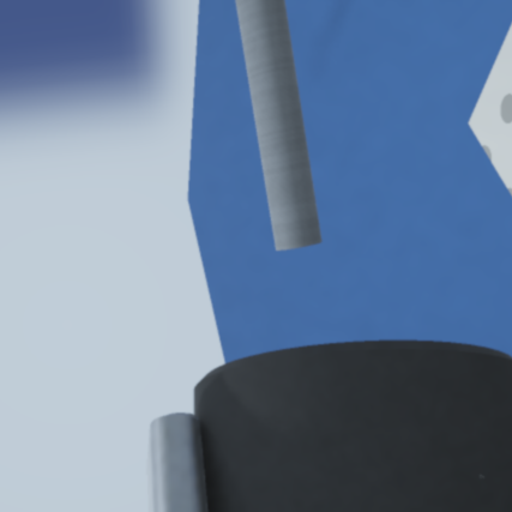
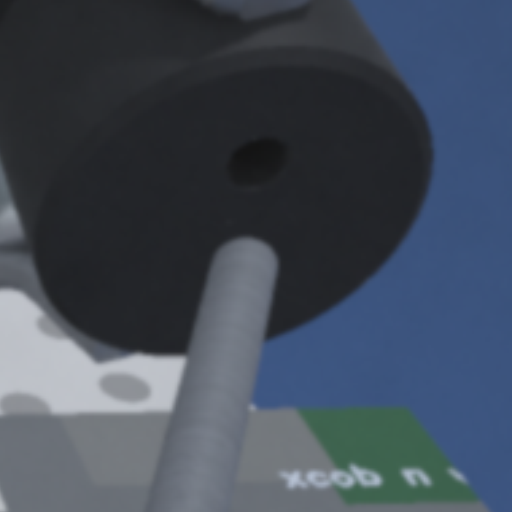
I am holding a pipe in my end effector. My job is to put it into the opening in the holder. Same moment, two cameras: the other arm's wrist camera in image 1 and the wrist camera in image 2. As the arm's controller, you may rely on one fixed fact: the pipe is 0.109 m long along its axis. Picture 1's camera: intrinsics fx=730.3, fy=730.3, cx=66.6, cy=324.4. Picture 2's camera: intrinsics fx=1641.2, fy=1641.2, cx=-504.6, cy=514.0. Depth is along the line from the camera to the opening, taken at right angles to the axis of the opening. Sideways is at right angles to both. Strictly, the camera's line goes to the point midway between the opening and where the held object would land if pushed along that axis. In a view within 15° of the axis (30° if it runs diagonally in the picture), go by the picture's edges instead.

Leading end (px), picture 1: [298, 245]
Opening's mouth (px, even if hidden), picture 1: [292, 378]
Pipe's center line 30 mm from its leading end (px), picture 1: [264, 30]
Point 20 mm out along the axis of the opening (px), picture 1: [283, 249]
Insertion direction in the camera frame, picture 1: [-0.02, 0.96, -0.29]
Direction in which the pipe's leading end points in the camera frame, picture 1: [0.20, 0.97, 0.13]
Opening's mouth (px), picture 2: [257, 164]
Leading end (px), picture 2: [244, 266]
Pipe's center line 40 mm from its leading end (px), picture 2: [201, 448]
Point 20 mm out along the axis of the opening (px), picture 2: [315, 276]
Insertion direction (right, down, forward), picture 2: [0.02, -0.73, 0.69]
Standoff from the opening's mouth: 1.78 cm
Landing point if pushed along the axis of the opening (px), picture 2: [197, 168]
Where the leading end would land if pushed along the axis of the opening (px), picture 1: [307, 368]
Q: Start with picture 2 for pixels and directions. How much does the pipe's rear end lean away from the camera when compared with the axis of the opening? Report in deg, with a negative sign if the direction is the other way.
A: -24
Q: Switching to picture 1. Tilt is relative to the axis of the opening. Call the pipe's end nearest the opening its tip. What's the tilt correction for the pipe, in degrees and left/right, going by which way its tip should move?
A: 5° left
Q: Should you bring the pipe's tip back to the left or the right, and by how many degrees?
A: The left, 5°
